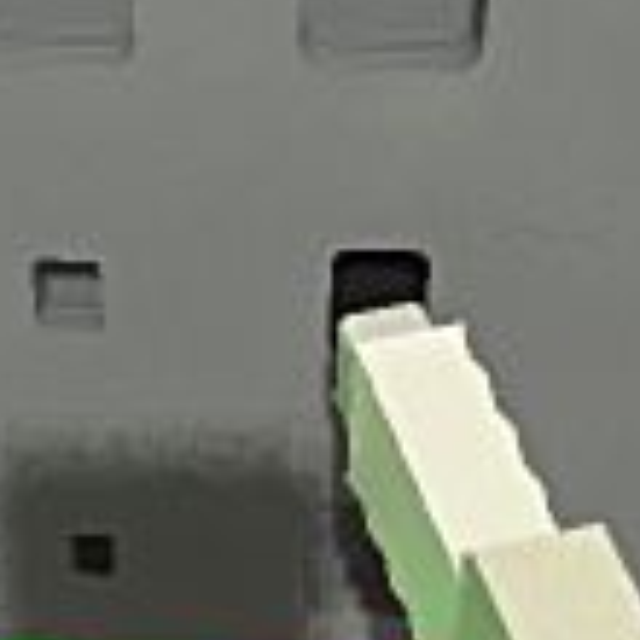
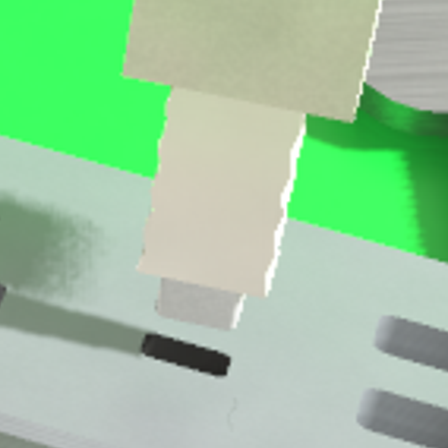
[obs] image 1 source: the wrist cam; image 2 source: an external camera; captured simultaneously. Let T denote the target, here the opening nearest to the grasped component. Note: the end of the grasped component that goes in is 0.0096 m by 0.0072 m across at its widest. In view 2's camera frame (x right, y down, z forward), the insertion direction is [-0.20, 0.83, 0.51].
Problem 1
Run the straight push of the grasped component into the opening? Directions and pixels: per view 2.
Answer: Not yet. Tilt the grasped component's tail end 5 degrees right and 18 degrees farther from the camera, pivoting on its leading end. Then push it straight in.
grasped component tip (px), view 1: x=377, y=351
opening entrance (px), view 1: x=378, y=303
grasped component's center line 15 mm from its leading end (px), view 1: x=437, y=483
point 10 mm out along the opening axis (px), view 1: x=379, y=380
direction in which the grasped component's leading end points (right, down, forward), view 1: [-0.28, -0.77, 0.57]
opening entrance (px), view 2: x=185, y=354
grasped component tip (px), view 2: x=199, y=306
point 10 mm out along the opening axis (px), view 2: x=209, y=276
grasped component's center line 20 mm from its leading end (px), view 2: x=226, y=167
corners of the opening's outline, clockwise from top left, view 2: x=146, y=330, x=232, y=355, x=225, y=379, x=138, y=353
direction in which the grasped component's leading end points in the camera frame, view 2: [-0.04, 0.67, 0.74]
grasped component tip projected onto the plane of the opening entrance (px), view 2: x=184, y=353
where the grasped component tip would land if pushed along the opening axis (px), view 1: x=377, y=304
